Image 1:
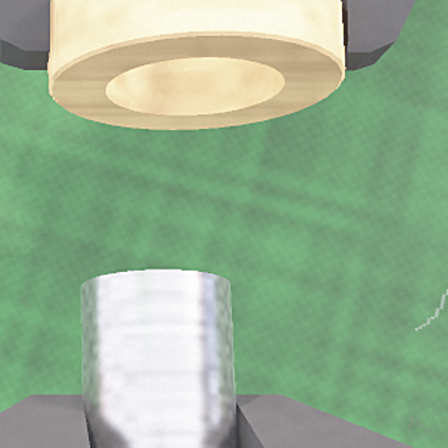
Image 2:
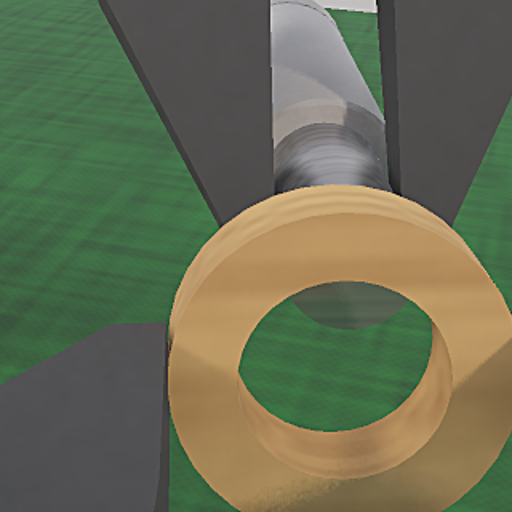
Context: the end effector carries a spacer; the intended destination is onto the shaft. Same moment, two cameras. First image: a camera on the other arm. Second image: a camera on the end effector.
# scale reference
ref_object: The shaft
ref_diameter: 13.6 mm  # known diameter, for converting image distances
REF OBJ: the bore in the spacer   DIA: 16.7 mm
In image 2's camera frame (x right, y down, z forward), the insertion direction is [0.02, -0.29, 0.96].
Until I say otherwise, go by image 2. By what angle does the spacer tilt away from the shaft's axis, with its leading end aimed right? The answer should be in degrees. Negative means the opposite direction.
-1
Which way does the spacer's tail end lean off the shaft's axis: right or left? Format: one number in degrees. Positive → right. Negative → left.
1
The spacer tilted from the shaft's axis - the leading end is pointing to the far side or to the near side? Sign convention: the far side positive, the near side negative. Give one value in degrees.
3
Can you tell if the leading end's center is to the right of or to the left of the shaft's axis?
left
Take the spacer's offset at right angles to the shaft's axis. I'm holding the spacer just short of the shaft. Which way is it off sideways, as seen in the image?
Left.
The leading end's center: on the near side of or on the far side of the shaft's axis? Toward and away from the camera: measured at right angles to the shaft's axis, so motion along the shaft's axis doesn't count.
near side
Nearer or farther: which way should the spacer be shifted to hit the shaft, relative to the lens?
Farther
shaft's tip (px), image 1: (155, 286)
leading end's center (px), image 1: (194, 88)
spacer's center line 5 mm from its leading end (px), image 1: (192, 38)
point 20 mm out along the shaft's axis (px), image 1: (149, 83)
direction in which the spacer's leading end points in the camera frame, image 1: [0.01, 0.98, -0.20]
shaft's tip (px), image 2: (351, 267)
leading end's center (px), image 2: (332, 341)
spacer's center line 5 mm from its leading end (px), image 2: (340, 366)
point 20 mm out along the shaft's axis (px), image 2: (382, 366)
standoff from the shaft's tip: 18.7 mm
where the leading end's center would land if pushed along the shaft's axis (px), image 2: (310, 251)
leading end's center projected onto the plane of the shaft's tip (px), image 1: (202, 282)
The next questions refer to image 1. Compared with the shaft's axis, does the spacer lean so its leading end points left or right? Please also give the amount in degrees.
0 deg
